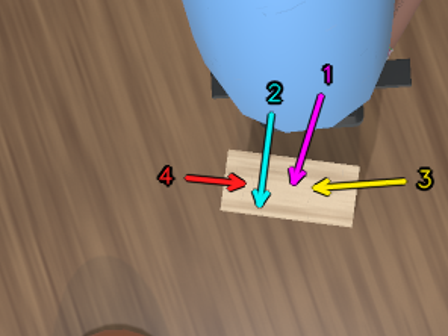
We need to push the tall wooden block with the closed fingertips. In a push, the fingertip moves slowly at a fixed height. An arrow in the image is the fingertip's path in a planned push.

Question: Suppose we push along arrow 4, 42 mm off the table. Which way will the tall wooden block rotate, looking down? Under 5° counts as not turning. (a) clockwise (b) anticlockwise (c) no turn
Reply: c
